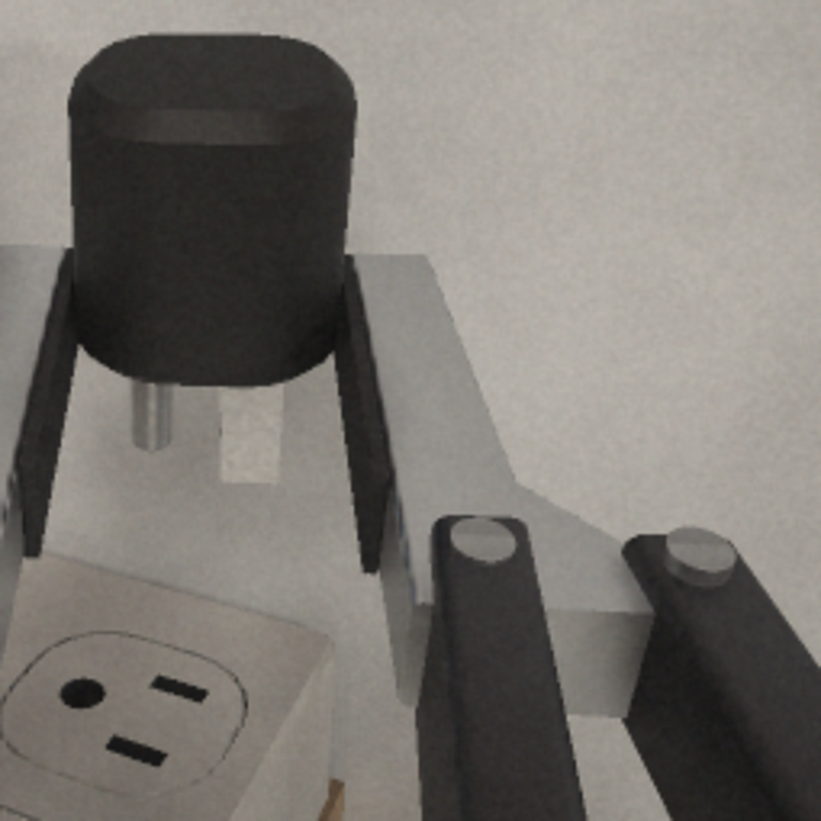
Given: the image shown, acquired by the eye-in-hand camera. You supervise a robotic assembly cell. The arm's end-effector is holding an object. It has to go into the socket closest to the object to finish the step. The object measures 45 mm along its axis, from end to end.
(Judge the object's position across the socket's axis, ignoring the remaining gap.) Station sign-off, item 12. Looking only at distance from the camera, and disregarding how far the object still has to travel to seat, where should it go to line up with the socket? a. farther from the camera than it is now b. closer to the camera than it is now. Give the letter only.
a
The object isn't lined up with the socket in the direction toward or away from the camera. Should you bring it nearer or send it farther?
Farther
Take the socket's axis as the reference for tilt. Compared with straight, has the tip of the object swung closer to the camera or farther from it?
farther
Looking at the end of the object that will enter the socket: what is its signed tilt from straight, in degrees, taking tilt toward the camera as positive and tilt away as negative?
-10°
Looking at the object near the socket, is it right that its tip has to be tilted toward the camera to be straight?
Yes
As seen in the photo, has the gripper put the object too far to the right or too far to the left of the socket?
It has put it too far to the right.
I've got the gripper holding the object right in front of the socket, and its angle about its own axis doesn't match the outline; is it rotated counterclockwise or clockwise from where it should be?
It's rotated 23° counterclockwise from where it should be.
